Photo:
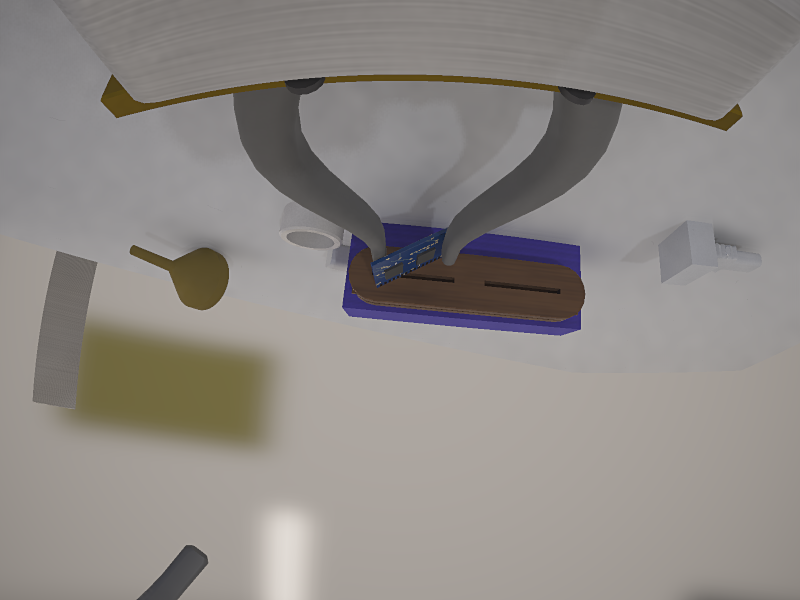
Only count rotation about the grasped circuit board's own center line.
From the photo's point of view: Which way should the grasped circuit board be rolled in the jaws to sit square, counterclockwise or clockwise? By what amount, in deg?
26° clockwise
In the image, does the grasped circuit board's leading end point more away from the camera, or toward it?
away
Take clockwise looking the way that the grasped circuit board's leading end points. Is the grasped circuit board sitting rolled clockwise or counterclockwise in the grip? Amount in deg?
26° counterclockwise
